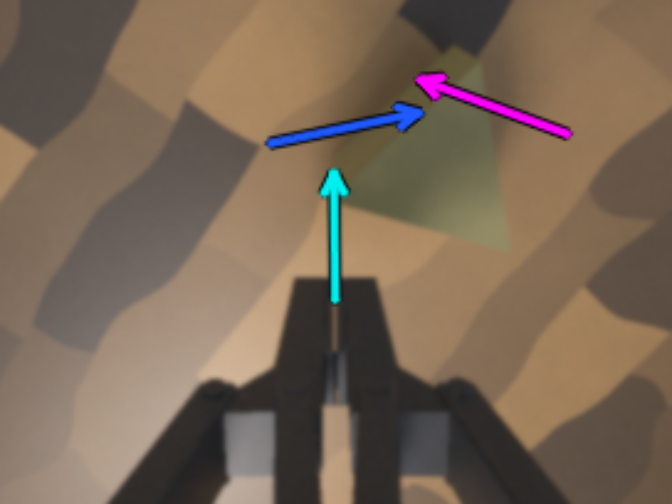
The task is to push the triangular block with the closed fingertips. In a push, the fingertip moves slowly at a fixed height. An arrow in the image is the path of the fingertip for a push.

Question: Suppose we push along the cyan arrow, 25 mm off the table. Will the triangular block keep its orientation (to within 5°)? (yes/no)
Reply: no
